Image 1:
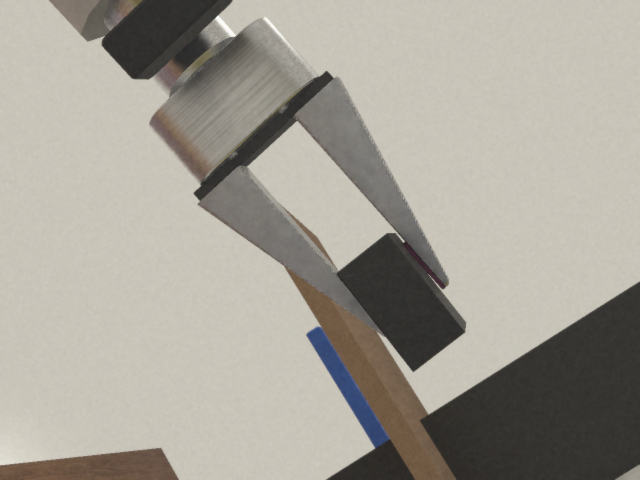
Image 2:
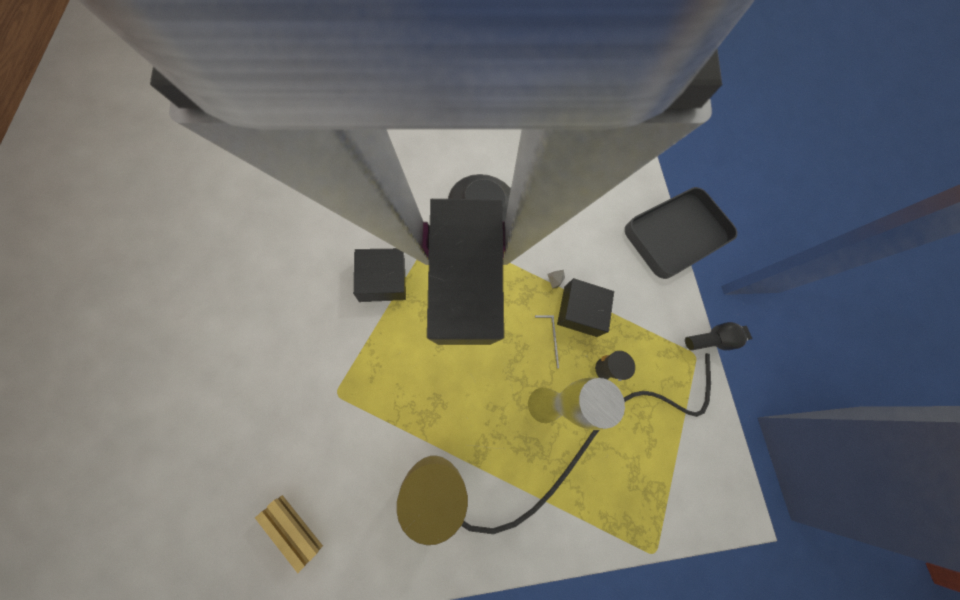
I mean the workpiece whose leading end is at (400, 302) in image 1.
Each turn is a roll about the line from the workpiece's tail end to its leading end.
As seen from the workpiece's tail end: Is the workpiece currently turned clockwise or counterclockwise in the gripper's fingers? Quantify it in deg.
counterclockwise, 3°

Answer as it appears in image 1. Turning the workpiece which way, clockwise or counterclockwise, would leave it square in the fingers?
counterclockwise

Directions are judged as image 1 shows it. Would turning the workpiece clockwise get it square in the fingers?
no

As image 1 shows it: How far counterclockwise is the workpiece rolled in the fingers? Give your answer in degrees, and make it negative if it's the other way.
-3
